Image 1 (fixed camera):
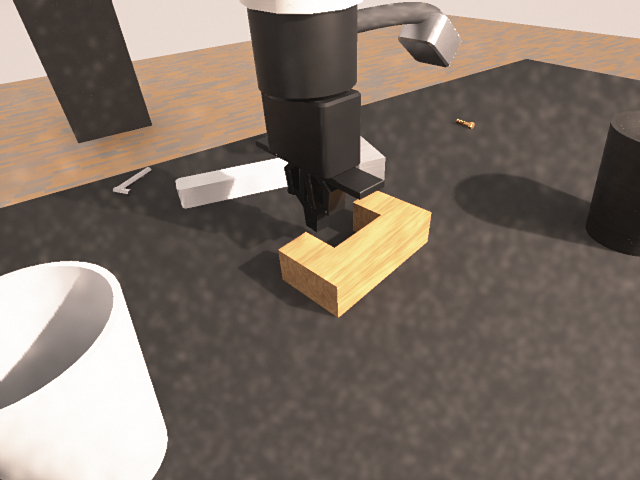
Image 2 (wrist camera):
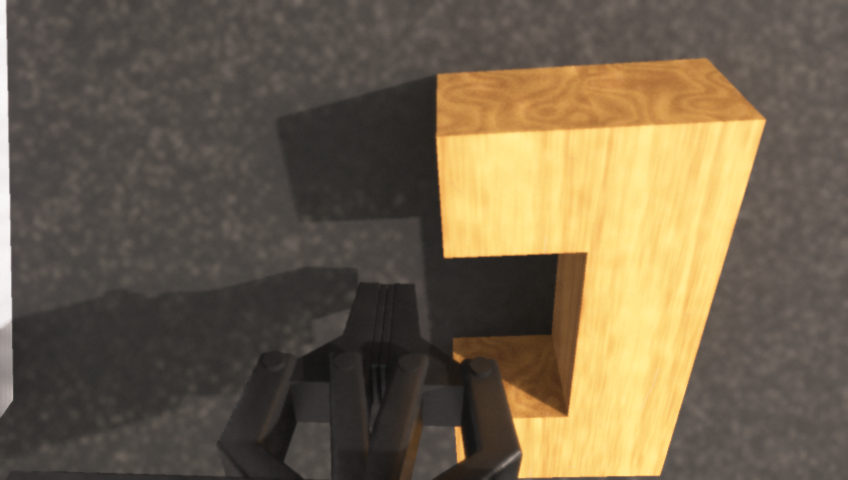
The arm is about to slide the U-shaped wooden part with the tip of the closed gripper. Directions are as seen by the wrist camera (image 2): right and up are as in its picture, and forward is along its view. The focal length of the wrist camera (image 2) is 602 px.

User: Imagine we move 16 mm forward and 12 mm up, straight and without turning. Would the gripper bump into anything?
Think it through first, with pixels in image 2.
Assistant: Path of the gripper's tip: (387, 303) to (392, 255)
Height above the table: 13 mm to -6 mm
After 14 mm, a finger hits the table at (396, 287).
Answer: Yes.

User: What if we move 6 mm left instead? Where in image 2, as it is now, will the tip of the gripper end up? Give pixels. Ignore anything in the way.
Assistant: (366, 303)

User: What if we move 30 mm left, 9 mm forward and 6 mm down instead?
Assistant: (281, 322)

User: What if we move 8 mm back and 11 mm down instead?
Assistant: (385, 352)
